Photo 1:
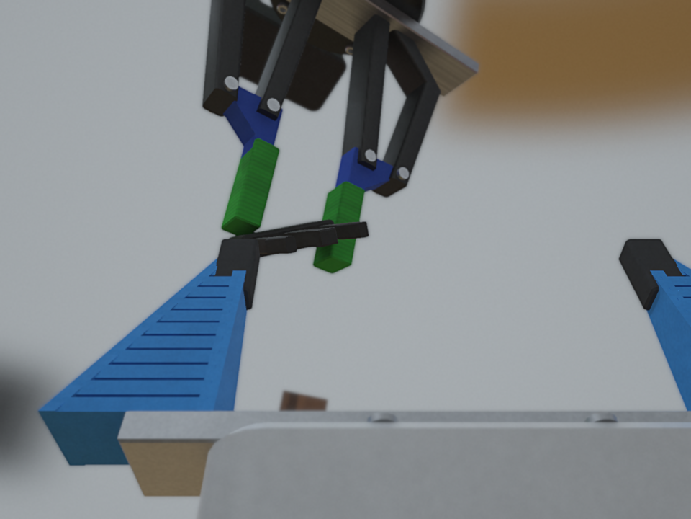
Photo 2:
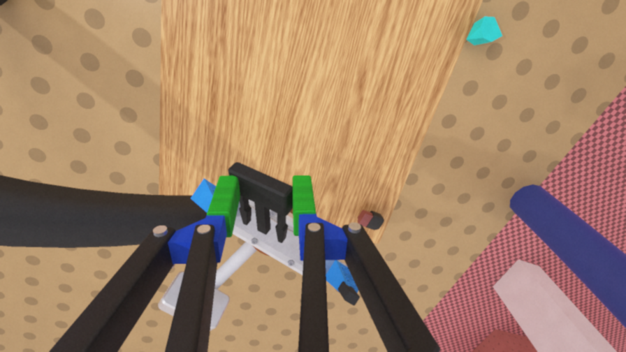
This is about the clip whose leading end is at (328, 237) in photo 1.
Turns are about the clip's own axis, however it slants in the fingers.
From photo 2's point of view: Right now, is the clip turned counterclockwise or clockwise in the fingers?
clockwise

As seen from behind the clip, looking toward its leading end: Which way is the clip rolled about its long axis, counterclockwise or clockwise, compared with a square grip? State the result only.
clockwise

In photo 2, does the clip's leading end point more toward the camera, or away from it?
away

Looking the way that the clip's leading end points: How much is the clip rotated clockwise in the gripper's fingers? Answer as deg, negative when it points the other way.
31.7
